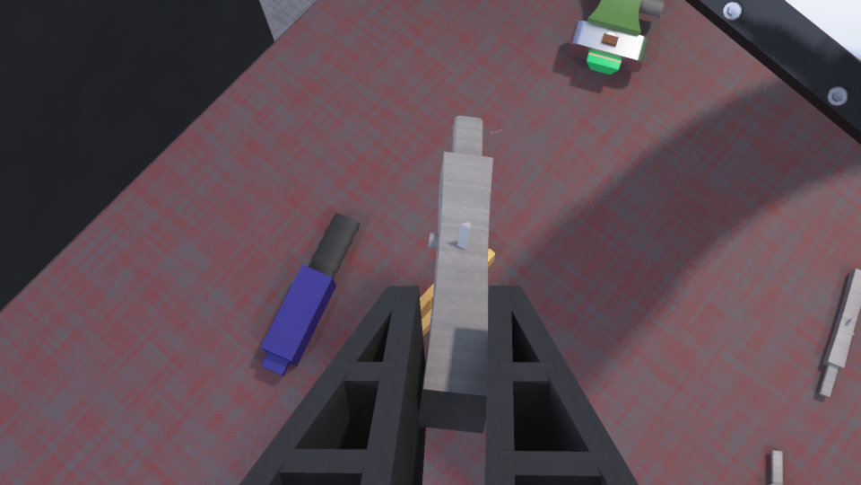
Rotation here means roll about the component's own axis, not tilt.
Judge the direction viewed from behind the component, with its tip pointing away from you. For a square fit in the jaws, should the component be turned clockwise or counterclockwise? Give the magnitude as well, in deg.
Counterclockwise, 9°

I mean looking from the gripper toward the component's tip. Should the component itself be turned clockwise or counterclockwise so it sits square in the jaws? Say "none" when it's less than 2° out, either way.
Counterclockwise

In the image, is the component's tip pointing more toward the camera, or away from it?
Away
